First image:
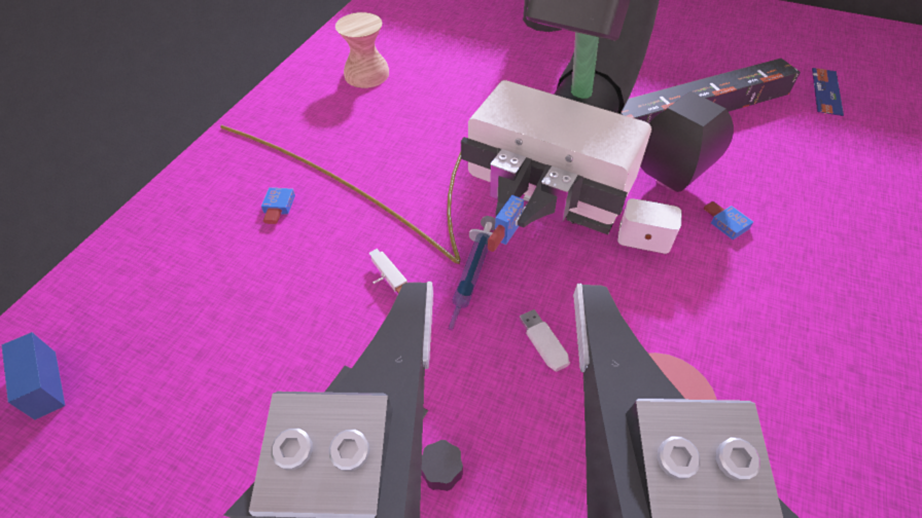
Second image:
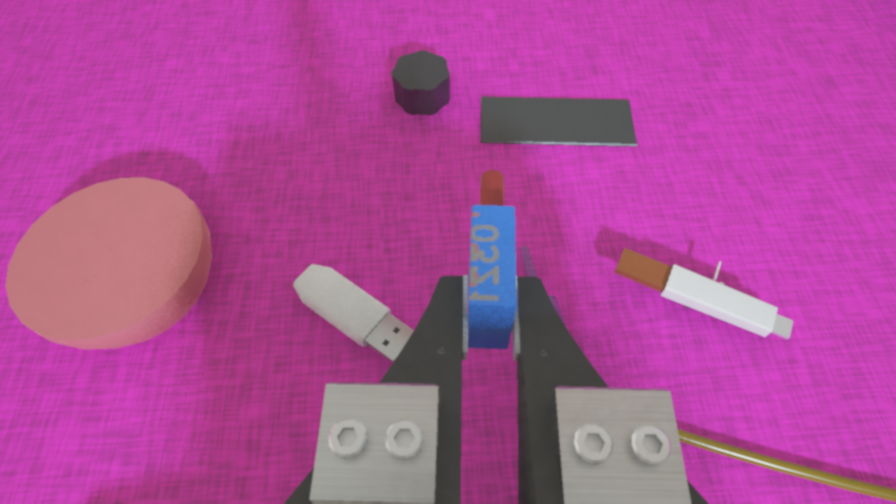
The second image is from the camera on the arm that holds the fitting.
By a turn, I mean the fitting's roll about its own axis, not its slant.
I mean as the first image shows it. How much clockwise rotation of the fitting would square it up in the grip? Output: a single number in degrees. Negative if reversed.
0

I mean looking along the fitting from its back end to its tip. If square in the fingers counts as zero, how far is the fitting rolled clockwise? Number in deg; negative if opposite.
0
